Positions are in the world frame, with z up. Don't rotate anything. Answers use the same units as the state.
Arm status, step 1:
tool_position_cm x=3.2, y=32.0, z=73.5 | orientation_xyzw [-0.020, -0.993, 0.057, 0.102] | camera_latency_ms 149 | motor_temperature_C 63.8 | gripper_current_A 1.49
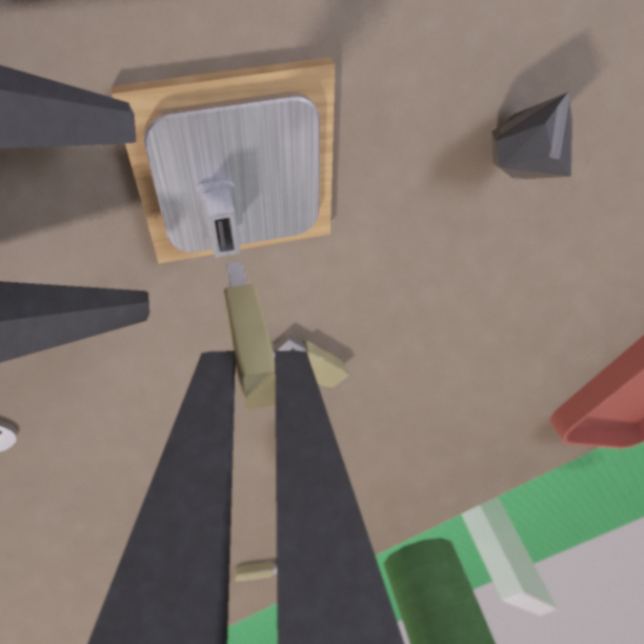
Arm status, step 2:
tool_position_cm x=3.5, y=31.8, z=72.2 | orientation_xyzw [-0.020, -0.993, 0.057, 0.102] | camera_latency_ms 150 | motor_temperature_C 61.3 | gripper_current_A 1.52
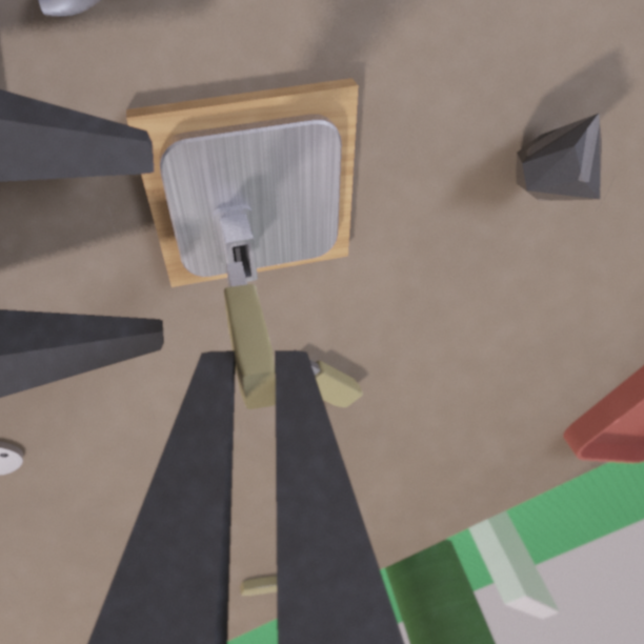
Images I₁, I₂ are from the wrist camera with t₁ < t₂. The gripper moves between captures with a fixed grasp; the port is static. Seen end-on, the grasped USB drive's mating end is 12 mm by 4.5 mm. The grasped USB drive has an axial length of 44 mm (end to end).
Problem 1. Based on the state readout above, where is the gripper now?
x=3.5, y=31.8, z=72.2
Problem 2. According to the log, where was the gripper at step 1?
x=3.2, y=32.0, z=73.5
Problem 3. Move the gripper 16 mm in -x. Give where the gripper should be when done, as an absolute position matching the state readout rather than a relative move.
x=1.9, y=31.8, z=72.2
